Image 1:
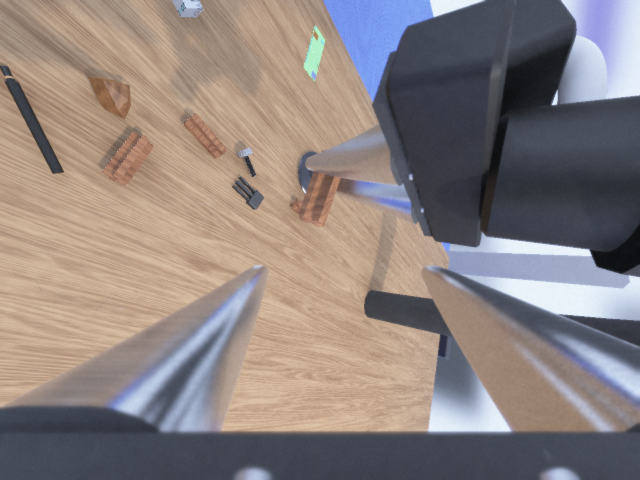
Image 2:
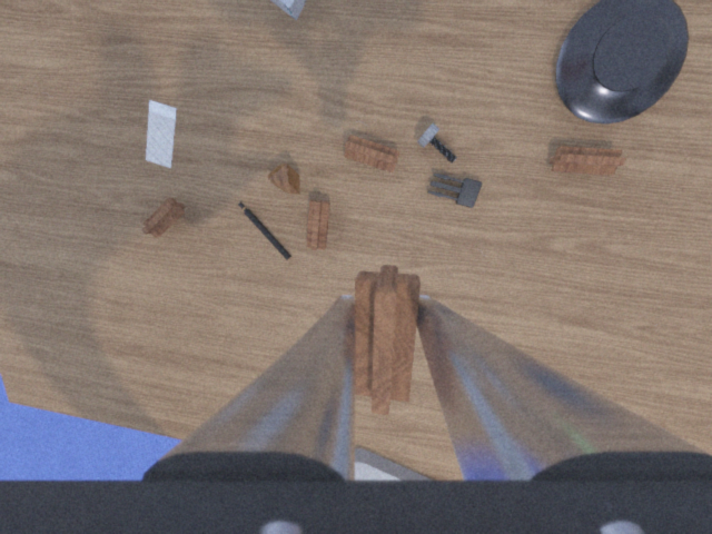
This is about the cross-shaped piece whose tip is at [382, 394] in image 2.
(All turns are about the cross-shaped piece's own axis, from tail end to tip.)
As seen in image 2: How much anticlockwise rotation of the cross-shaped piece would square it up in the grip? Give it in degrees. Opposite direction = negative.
10
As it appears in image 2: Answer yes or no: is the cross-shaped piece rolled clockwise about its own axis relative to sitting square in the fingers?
yes
